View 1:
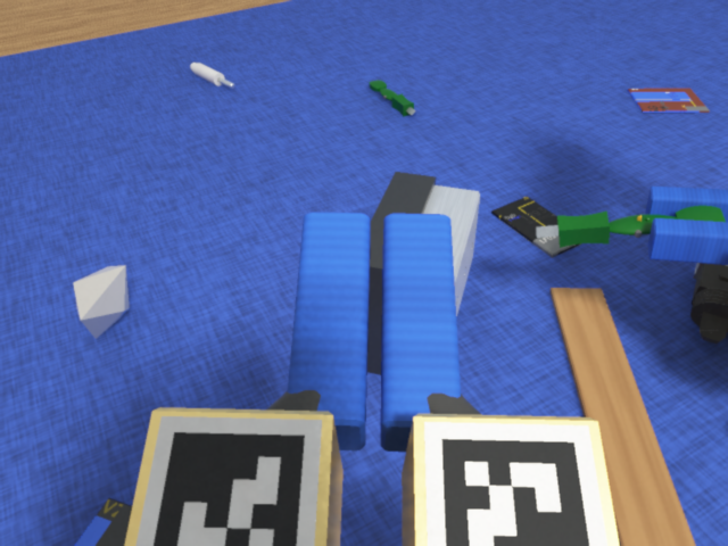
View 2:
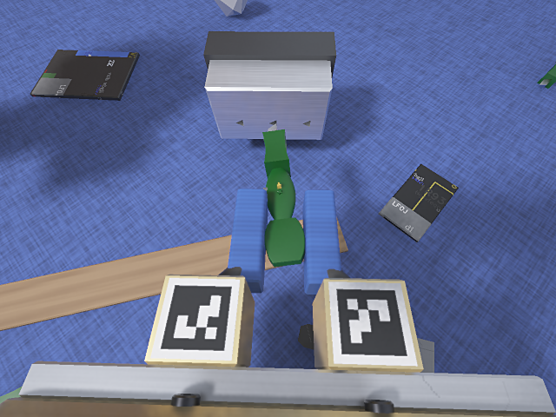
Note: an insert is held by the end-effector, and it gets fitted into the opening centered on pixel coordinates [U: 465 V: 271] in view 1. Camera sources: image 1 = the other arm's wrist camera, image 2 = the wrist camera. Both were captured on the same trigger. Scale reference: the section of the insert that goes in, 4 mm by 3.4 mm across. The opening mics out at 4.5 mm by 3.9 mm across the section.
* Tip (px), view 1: [536, 233]
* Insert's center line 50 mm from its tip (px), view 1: [694, 220]
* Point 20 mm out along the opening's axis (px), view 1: [518, 281]
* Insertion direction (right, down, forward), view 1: [-0.96, -0.17, 0.24]
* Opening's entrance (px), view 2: [274, 123]
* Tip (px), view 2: [273, 128]
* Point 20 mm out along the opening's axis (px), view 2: [272, 156]
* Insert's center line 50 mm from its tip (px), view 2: [284, 236]
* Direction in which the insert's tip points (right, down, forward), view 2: [-0.07, -0.80, 0.60]
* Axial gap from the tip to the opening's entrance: 23.2 mm
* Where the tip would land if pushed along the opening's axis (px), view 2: [275, 85]
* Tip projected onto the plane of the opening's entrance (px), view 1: [471, 223]

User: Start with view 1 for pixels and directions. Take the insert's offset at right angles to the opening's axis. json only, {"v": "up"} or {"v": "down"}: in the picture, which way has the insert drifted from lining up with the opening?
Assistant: {"v": "up"}

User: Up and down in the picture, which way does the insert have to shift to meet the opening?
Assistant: Down

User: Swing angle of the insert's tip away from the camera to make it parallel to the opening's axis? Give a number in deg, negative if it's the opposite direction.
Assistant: -4

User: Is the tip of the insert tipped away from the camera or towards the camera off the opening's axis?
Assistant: Away

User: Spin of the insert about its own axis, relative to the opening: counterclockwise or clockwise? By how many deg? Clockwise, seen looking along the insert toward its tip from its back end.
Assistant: Unclear from this view: somewhere between 0 degrees and 33 degrees counterclockwise. I'd look again from closer, or from another side.

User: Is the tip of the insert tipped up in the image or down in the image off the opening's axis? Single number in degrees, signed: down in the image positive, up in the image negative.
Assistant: 14

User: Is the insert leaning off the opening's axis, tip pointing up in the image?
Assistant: No

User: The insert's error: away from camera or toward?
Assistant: Toward the camera.

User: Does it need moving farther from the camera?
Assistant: Yes.

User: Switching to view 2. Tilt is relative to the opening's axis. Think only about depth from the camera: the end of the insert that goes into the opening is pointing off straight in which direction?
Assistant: Away from the camera

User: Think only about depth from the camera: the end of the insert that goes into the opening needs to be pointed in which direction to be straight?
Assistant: Toward the camera
